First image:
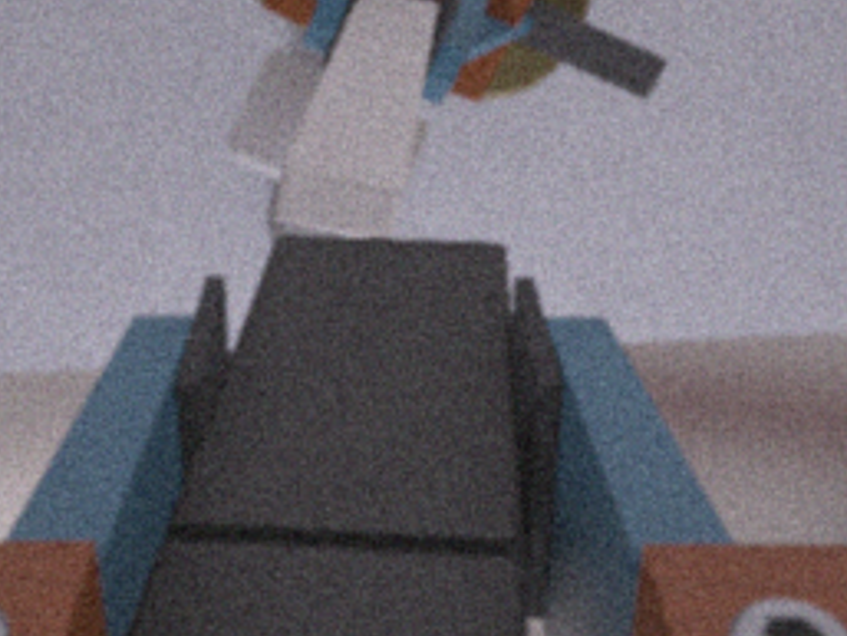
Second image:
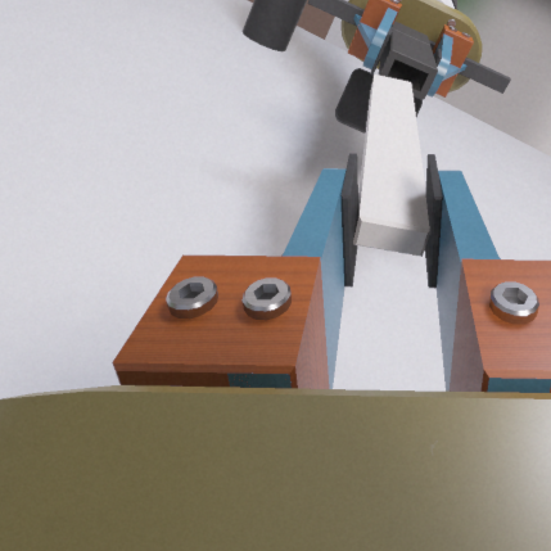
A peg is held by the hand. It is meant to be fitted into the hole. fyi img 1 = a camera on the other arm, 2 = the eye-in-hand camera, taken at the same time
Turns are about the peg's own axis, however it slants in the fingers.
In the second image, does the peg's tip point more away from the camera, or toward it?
away
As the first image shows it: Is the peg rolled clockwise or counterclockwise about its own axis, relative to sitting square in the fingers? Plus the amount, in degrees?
12° counterclockwise
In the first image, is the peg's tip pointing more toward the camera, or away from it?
toward
